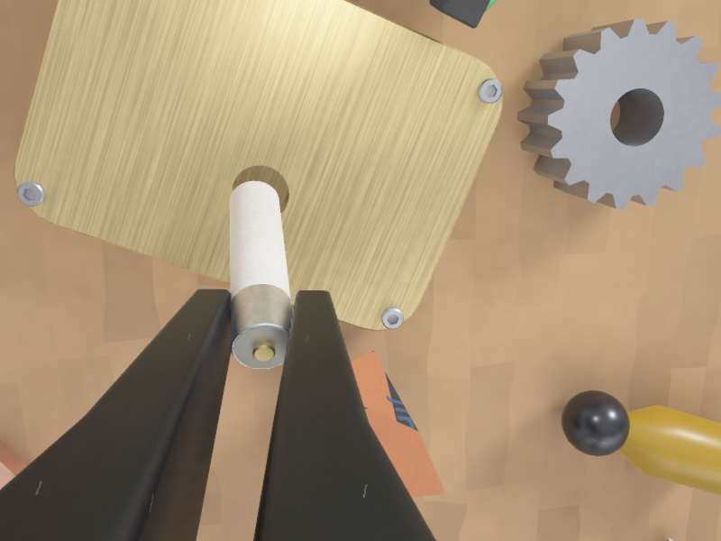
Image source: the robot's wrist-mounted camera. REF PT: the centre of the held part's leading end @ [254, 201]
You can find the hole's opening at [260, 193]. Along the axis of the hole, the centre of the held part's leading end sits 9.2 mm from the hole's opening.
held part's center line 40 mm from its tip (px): [262, 331]
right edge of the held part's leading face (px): [278, 199]
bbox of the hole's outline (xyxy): [231, 165, 289, 221]
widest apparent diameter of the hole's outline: 58 px
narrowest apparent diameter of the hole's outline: 56 px
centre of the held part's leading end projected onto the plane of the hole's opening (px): [256, 194]
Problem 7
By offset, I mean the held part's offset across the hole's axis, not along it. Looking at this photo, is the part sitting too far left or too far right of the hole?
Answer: It's sitting too far left.
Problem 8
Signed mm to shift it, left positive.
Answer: -0.9 mm
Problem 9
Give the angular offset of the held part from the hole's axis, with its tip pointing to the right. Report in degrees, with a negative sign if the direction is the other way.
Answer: -4
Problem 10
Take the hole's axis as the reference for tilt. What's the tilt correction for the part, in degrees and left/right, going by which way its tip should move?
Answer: 4° right
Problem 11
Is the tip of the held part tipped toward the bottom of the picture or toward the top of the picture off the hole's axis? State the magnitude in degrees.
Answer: up, 23 degrees
